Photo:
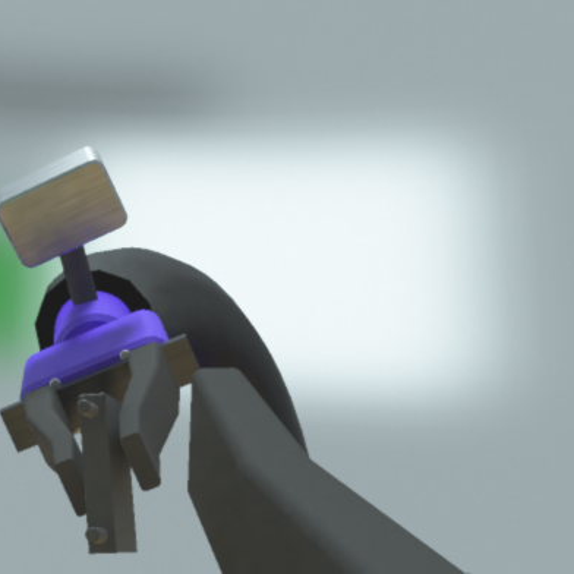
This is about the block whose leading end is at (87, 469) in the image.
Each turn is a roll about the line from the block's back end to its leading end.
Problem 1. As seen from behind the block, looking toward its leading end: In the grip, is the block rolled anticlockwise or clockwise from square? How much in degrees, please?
anticlockwise, 18°

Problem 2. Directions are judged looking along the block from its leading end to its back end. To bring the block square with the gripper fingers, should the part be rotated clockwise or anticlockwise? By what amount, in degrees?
anticlockwise, 18°

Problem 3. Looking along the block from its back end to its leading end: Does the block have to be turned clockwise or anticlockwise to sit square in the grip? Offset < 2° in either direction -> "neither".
clockwise
